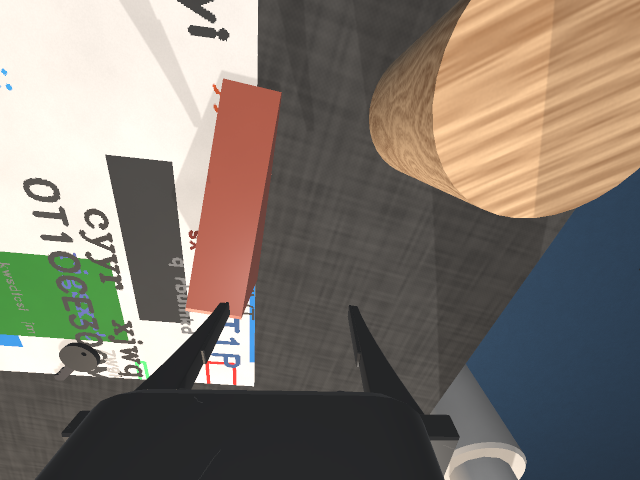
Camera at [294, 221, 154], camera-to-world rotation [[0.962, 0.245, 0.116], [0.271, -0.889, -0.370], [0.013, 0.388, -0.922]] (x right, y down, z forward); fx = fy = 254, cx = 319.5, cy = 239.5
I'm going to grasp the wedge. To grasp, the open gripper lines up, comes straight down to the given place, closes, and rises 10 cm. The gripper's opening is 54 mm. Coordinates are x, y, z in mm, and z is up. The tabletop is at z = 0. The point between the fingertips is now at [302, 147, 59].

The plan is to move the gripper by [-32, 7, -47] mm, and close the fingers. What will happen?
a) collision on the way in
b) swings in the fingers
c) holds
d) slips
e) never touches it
c

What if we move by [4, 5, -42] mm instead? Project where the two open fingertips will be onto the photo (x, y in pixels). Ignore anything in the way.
[259, 257] and [349, 260]

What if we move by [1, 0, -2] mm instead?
[233, 305] and [349, 307]

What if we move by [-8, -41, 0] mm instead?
[202, 368] and [307, 370]

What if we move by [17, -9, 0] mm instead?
[263, 330] and [376, 332]

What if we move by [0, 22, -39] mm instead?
[256, 234] and [352, 237]

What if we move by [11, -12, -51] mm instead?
[267, 277] and [348, 279]

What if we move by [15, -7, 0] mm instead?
[259, 326] and [373, 328]
